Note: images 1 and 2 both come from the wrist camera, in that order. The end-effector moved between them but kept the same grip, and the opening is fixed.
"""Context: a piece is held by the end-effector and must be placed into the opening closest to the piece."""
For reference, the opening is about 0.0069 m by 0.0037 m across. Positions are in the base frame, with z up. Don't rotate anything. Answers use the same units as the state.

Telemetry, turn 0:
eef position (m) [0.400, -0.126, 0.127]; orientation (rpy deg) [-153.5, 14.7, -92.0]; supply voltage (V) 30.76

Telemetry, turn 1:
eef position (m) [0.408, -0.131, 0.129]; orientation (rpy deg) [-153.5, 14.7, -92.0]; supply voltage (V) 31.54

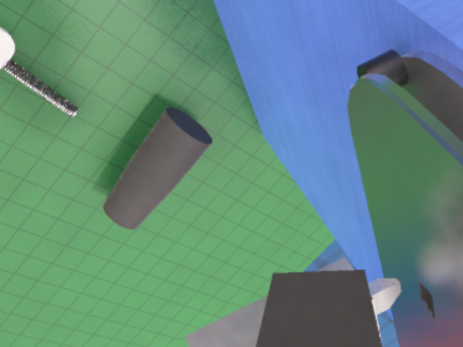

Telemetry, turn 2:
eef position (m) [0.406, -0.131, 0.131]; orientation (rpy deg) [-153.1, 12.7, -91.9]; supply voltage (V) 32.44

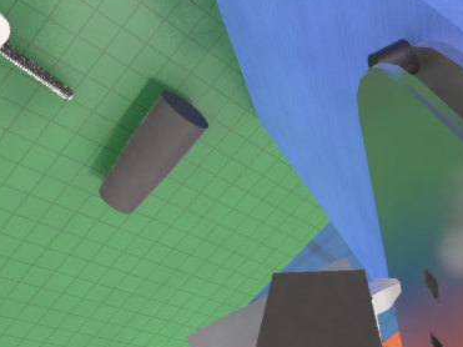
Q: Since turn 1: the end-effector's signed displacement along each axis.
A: [-0.002, 0.000, 0.002]
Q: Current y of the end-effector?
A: -0.131 m
